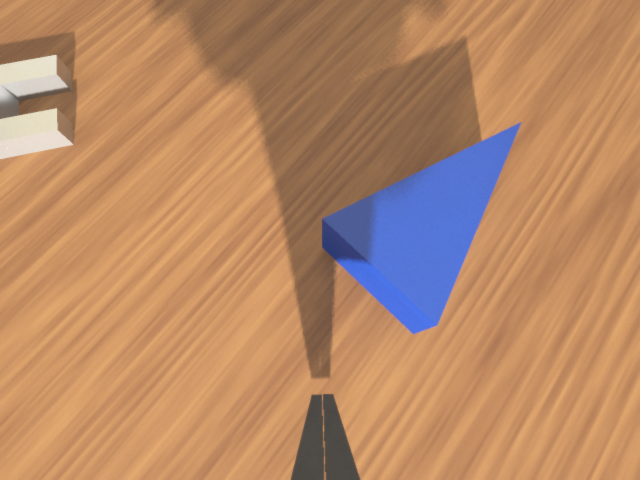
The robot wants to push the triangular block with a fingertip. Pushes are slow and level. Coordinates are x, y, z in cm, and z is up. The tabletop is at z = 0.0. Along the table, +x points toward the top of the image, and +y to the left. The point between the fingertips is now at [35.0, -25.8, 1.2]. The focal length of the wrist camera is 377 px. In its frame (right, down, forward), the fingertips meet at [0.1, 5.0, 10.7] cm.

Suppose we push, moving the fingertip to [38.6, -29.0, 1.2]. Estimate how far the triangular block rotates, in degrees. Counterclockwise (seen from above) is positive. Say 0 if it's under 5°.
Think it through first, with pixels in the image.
The push goes from [323, 416] to [422, 290].
In the image, it goes mostly up.
The center of mass is at [418, 231].
The push's line passes right of the center of mass.
Pushing up, right of the center of mass, turns it counterclockwise.
Answer: 15

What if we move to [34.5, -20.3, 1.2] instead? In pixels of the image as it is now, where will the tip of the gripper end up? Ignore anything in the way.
[126, 436]

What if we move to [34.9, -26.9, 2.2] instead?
[366, 423]

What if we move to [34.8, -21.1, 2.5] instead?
[135, 430]

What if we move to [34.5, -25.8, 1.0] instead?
[323, 433]

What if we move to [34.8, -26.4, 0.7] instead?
[344, 420]
